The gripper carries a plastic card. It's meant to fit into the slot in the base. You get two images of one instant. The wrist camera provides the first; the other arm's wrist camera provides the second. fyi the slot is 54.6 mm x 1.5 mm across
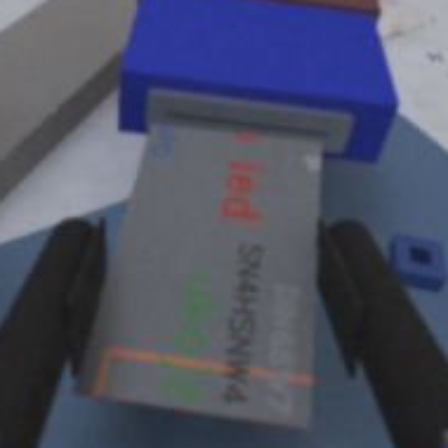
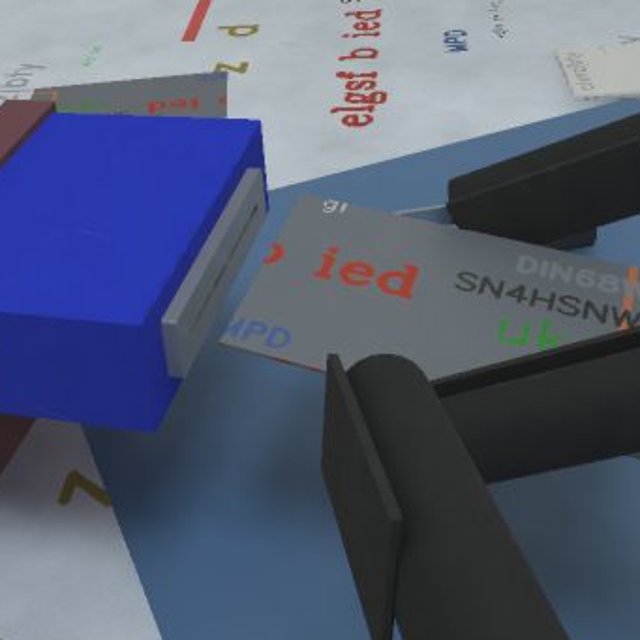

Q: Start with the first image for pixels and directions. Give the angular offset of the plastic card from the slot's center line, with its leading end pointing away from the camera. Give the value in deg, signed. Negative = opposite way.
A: -7
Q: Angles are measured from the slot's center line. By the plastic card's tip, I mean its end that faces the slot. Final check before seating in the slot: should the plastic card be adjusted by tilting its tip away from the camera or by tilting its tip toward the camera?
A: It should be adjusted by tilting its tip 7° away from the camera.
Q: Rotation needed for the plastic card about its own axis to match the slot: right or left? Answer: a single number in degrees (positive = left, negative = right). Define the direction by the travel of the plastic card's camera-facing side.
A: -6
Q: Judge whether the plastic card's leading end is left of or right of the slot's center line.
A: Left
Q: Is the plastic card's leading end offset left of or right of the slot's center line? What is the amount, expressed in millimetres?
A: Left, 4.0 mm
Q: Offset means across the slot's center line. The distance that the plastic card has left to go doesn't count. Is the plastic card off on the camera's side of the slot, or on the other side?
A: the camera's side
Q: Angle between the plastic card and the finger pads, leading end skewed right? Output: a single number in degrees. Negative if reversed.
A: 9
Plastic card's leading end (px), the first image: (235, 133)
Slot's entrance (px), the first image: (247, 124)
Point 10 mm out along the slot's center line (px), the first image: (247, 144)
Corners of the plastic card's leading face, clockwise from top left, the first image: (155, 123), (317, 141), (316, 143), (156, 125)
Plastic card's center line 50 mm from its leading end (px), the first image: (212, 271)
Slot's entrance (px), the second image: (226, 264)
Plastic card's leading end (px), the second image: (262, 263)
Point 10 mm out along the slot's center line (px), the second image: (268, 267)
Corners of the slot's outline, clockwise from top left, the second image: (256, 204), (256, 209), (191, 334), (190, 328)
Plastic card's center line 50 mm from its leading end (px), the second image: (491, 319)
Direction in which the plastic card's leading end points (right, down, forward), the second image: [-0.92, -0.21, 0.34]
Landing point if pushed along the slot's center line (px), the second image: (218, 260)
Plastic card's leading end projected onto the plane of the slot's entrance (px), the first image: (236, 113)
